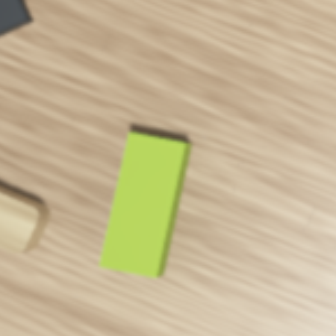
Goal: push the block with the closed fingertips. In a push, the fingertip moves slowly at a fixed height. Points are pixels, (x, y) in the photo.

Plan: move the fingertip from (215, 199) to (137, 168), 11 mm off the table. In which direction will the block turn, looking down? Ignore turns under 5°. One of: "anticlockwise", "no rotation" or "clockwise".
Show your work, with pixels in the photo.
In the photo, it goes mostly left.
The center of mass is at (146, 204).
The push's line passes above the center of mass.
Pushing left, above the center of mass, turns it counterclockwise.
Answer: anticlockwise
